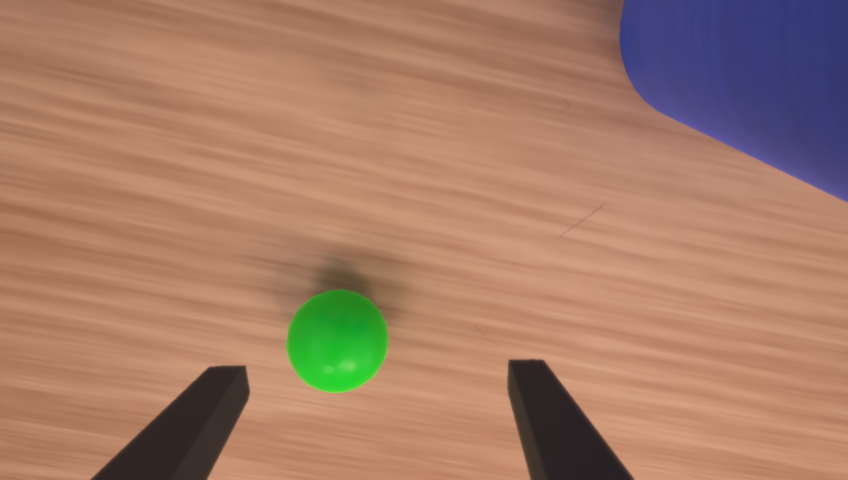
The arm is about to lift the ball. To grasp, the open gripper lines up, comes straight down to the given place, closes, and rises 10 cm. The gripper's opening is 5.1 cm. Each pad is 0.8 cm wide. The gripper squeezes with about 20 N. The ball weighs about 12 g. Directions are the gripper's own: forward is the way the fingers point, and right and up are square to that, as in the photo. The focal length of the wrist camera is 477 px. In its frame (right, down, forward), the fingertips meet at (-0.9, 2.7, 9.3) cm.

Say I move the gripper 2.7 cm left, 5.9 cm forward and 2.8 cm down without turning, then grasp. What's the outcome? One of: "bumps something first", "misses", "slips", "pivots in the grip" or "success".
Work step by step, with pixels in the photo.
Open fingertips: (242, 344) and (394, 340)
Their height above the table: 1.8 cm
Way in: clear.
The fingers overlap it by 1.5 cm from their tips.
Width at the pads: 3.3 cm
Once gripped, the pads press on it about 10° from head-on.
Weight: about 12 g
Center of mass: (338, 340), 0.0 cm horizontally from the middle of where it's gripped
The pads can hold that.
Answer: success

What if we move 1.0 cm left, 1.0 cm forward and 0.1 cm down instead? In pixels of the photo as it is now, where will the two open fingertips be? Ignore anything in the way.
(216, 357) and (452, 352)

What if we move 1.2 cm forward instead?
(266, 345) and (498, 340)

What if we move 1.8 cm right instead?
(337, 376) and (598, 371)
